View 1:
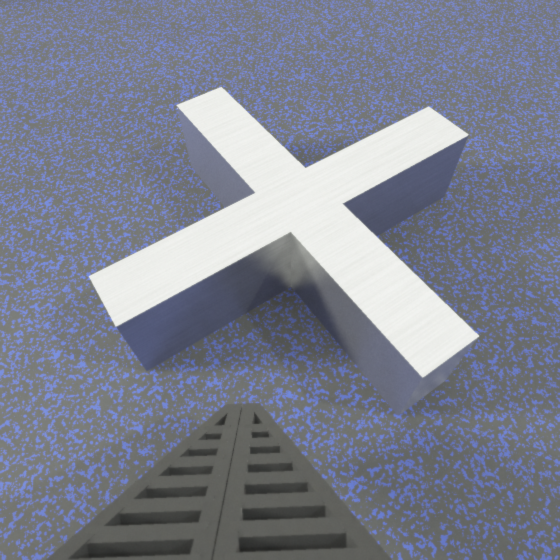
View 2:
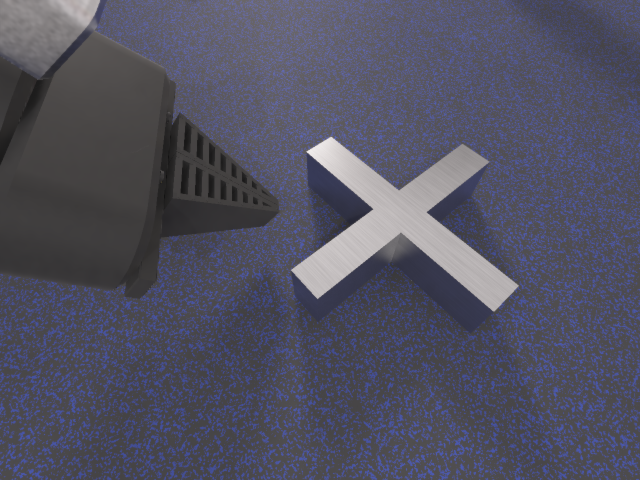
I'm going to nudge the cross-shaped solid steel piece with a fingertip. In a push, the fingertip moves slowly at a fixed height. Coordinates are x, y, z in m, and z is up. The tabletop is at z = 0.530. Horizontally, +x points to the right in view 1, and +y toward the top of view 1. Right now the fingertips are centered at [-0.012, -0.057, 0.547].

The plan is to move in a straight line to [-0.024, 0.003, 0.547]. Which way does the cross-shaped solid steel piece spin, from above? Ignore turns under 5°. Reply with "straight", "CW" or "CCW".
CW
